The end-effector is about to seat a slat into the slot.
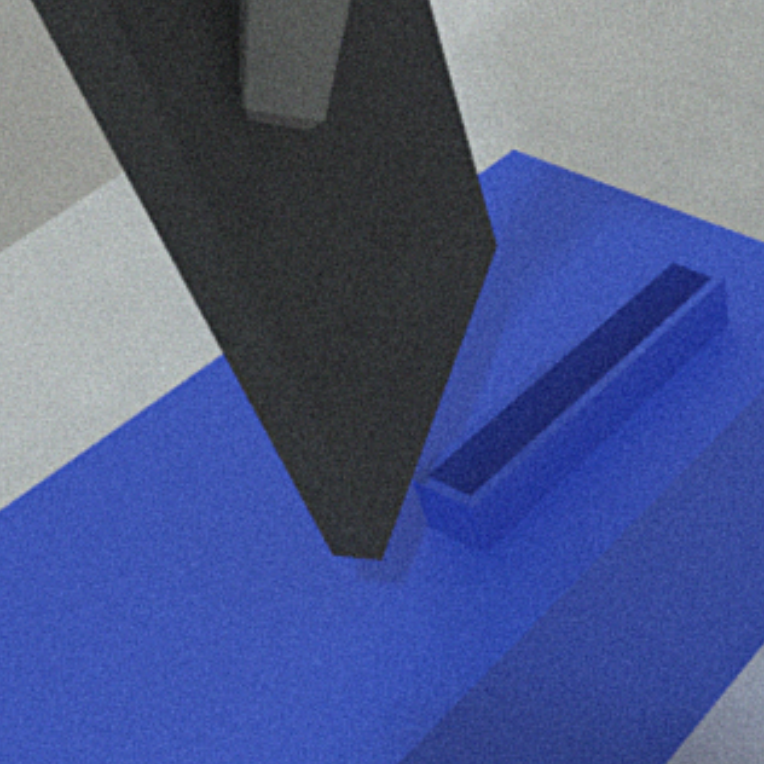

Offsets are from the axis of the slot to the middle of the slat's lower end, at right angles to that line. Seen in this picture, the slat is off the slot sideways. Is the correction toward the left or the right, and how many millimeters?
Toward the right, 19.3 mm
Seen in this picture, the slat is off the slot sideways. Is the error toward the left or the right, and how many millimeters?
Toward the left, 19.3 mm
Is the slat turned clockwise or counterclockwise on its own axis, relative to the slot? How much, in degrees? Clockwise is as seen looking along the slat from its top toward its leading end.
Counterclockwise, 24.2°
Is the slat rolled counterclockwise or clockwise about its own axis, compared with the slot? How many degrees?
Counterclockwise, 24.2°
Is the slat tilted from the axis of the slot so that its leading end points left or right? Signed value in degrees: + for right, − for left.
2.2
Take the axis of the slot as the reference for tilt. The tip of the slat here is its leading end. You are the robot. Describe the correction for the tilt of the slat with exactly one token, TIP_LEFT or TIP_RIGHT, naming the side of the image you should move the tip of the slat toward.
TIP_LEFT
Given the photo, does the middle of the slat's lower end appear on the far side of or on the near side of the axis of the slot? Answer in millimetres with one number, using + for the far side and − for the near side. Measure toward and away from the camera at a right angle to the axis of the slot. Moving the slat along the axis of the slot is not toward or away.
-8.5
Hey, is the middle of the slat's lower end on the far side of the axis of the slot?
No
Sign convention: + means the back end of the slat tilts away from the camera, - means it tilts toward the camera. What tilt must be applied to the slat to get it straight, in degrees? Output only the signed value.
+7.9
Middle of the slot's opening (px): (580, 369)
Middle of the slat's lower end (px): (422, 389)
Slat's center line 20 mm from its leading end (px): (375, 267)
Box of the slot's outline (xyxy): [426, 262, 712, 496]
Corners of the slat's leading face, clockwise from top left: (455, 243), (497, 247), (382, 561), (333, 556)
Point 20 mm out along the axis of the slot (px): (557, 241)
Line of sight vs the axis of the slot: 50.6°
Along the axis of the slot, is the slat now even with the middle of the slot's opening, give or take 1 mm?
No
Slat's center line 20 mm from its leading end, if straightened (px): (380, 249)
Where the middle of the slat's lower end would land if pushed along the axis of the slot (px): (437, 441)
